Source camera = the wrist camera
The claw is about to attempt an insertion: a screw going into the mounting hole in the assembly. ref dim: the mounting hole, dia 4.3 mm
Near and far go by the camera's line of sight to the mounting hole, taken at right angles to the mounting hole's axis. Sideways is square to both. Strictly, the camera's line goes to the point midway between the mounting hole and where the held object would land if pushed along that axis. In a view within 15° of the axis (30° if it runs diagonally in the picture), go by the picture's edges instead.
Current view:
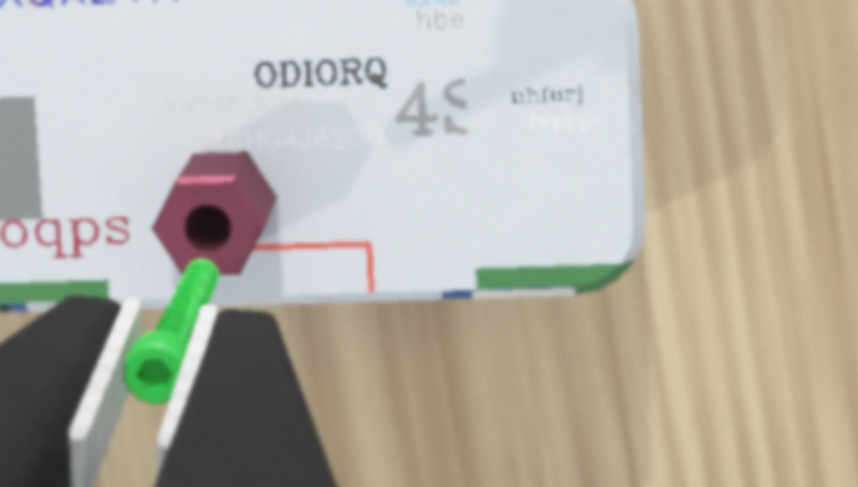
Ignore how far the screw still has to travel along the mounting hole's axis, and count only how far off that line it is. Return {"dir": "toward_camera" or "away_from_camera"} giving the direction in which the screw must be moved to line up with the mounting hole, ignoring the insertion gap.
{"dir": "toward_camera"}
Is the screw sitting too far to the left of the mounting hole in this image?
No
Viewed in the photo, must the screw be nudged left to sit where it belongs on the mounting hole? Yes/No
Yes
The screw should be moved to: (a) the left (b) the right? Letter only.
a
